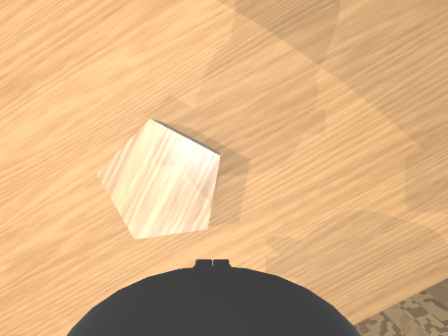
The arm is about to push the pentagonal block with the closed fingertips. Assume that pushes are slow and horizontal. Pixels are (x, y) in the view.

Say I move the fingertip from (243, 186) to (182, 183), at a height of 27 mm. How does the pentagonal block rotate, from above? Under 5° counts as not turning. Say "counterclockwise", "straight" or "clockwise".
straight
